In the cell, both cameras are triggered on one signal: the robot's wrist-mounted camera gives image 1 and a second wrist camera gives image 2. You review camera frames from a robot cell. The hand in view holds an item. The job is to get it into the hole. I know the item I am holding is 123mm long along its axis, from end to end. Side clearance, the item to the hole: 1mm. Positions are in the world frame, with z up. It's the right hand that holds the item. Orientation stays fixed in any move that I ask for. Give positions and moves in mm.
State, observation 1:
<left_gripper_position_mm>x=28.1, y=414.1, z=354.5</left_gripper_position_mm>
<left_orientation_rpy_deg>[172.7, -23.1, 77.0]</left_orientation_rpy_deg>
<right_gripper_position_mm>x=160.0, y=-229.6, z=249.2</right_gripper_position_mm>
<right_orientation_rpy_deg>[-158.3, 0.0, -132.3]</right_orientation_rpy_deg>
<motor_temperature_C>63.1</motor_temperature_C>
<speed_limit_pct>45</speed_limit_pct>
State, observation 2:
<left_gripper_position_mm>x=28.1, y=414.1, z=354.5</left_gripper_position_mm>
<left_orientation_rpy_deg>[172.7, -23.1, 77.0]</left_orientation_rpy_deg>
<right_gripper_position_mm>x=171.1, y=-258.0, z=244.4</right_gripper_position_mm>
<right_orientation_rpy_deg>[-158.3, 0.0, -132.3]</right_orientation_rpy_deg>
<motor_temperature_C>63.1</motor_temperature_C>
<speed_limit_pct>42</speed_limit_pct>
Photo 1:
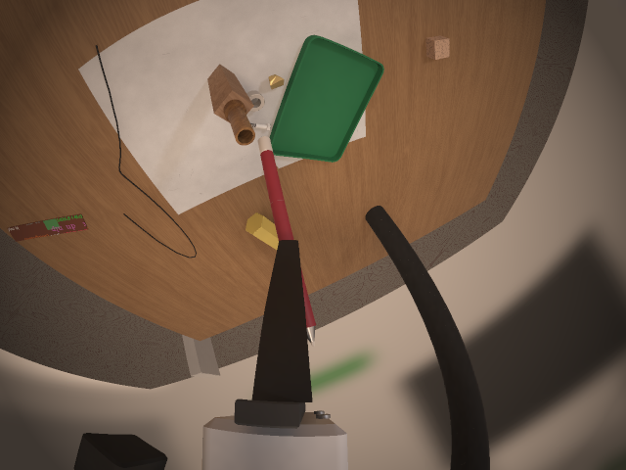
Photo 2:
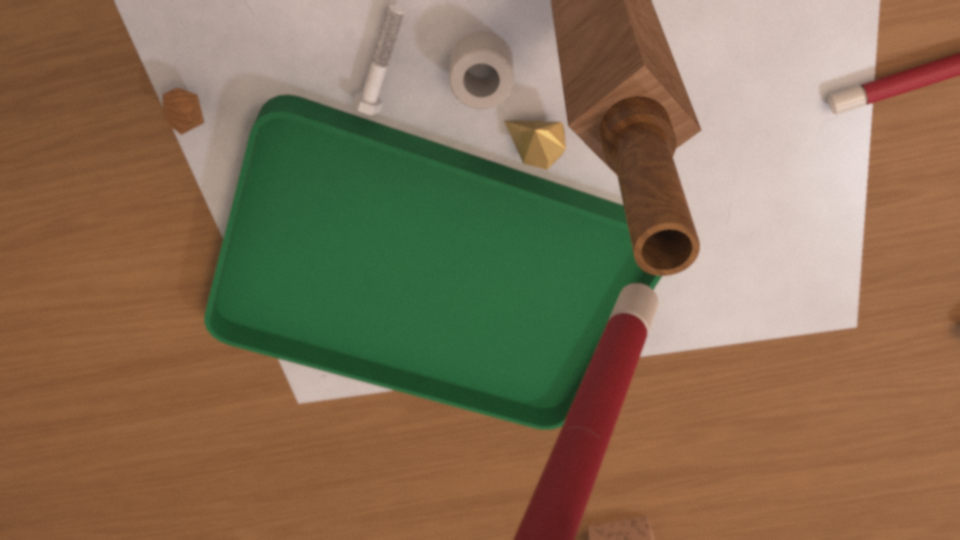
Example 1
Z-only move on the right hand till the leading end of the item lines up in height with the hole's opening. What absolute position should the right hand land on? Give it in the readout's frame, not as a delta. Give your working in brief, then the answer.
Now at x=171.1, y=-258.0, z=244.4
Move by x=0.0, y=0.0, z=-1.2
x: 171.1 + 0.0 = 171.1
y: -258.0 + 0.0 = -258.0
z: 244.4 - 1.2 = 243.2
So: x=171.1, y=-258.0, z=243.2
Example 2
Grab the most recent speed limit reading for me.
42%
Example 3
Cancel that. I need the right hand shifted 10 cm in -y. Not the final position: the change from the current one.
x=0.0, y=-100.0, z=0.0
